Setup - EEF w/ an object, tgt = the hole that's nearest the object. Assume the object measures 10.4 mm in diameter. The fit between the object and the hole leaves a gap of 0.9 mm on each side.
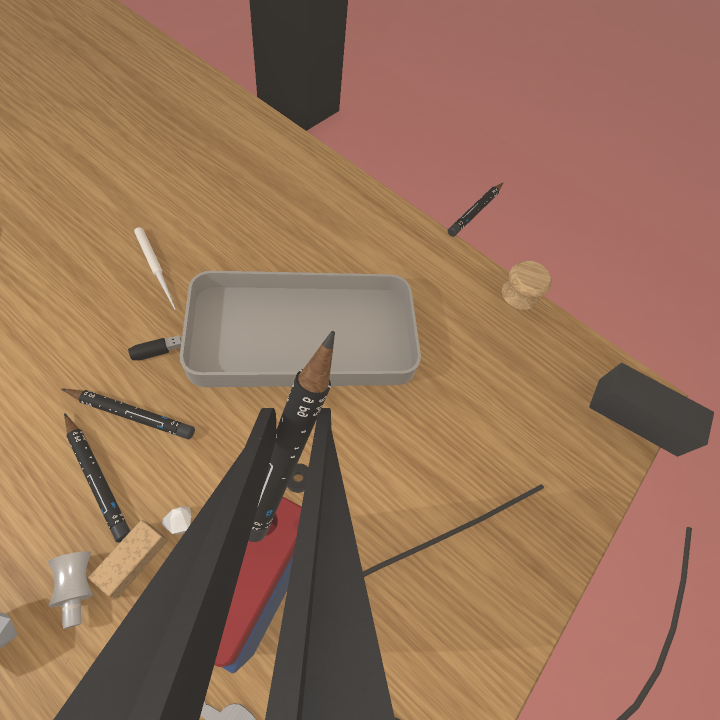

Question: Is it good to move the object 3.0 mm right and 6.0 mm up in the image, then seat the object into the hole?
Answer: No. Swing the object's back end 11 degrees left and 16 degrees down in the image, pivoting on its leading end. Then make that move, and guide it straight in.
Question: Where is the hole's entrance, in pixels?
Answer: (263, 521)
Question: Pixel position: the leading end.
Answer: (253, 530)
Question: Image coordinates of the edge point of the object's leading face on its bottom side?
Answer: (252, 540)
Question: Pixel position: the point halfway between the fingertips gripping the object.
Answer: (298, 418)
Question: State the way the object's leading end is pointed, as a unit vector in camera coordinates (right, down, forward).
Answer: [-0.33, 0.71, 0.62]
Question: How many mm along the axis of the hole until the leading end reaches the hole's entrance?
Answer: Unclear from nearly end-on: probably 0 to 22 mm. A look from the side would help.
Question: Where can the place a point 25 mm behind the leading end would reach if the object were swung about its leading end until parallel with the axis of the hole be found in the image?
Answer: (250, 515)
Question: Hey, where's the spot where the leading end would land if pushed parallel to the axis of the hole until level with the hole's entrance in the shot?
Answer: (254, 535)
